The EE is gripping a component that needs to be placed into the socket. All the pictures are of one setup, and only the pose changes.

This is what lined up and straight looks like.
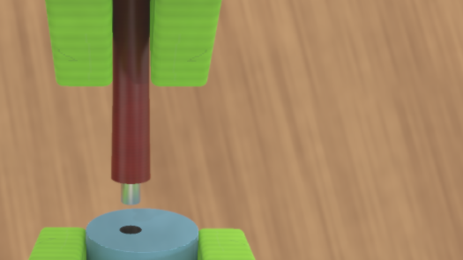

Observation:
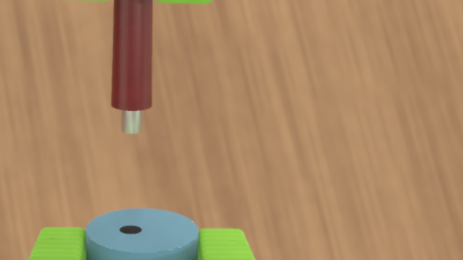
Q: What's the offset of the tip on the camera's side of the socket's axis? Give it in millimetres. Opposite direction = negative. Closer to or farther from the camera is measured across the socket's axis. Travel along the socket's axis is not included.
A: -0.3
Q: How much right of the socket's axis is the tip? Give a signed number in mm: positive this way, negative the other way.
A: 0.1
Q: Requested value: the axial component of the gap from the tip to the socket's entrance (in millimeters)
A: 21.0 mm

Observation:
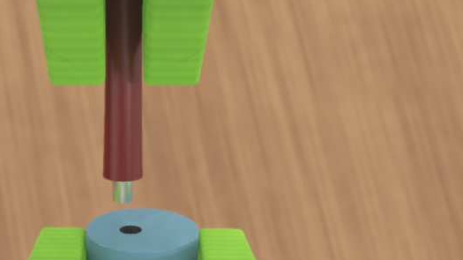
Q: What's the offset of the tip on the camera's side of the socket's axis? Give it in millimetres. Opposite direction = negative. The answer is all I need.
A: 0.5
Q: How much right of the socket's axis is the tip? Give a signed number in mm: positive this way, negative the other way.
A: -1.6
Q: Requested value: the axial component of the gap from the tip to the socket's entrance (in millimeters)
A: 6.7 mm

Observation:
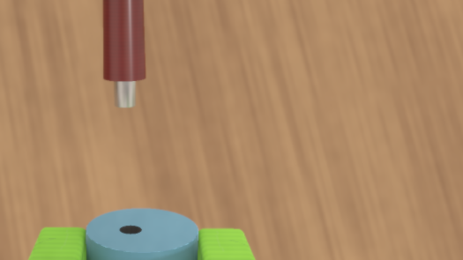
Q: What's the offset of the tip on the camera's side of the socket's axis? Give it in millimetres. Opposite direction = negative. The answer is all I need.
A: 3.2
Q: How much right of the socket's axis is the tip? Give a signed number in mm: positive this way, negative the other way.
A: -1.1
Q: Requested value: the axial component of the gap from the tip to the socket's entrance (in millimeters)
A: 26.8 mm
